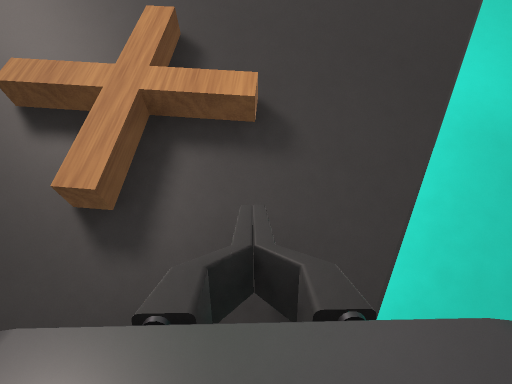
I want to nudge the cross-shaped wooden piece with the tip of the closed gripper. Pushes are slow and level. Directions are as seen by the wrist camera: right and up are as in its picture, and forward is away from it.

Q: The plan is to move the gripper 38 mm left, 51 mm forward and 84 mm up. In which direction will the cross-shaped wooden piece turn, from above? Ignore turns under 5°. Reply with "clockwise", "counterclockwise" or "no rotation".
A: counterclockwise

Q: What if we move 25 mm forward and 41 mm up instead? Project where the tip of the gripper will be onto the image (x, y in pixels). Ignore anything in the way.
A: [253, 132]

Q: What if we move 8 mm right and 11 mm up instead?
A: [273, 197]
